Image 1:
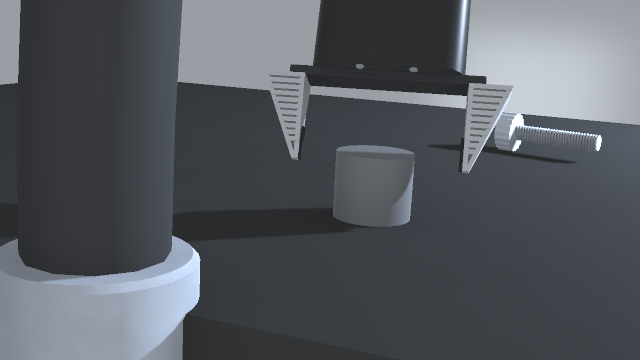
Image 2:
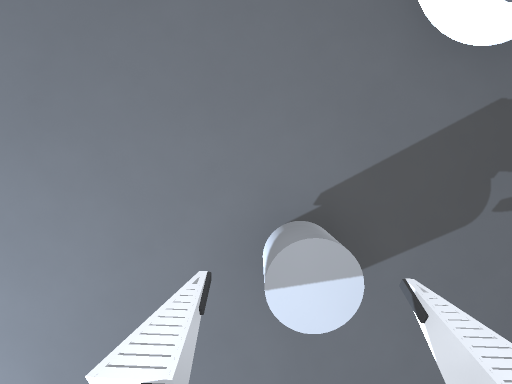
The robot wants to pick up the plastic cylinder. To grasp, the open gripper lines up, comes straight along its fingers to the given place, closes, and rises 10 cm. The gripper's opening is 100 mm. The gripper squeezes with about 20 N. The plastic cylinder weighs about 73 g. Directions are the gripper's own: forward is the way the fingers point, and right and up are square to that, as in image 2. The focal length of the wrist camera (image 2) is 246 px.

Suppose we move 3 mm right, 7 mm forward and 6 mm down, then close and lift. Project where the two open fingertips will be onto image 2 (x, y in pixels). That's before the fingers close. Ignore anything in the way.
(219, 272) and (395, 279)

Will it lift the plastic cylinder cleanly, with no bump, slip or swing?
Yes.

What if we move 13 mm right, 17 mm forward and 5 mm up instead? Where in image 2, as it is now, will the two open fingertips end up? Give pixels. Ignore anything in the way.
(238, 246) and (410, 253)

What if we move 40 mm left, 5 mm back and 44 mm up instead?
(109, 208) and (344, 217)

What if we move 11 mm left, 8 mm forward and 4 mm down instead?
(194, 268) and (370, 274)
